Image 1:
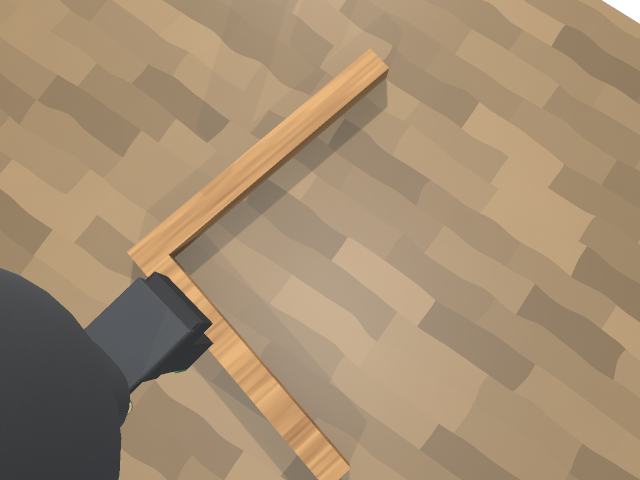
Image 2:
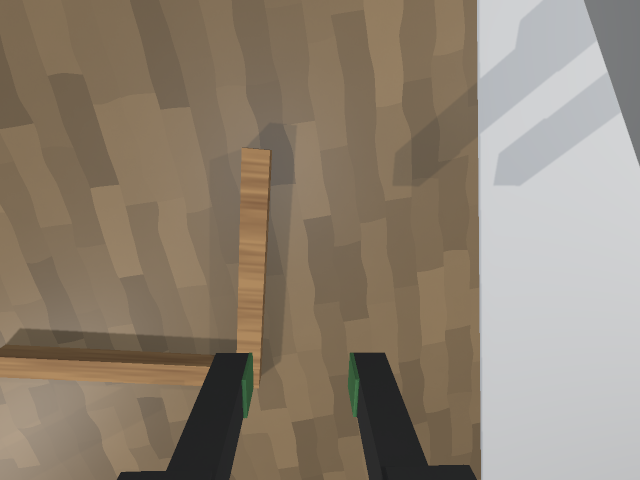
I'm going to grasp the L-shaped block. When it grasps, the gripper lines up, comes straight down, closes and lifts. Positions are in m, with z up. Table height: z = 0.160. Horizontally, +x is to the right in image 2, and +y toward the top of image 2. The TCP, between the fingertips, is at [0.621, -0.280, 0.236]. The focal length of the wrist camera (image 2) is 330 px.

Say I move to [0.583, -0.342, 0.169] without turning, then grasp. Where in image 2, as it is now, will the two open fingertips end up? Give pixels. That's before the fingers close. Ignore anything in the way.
[216, 383] and [278, 383]

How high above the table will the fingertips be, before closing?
0.009 m

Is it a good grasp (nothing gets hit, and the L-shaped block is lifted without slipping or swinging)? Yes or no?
No
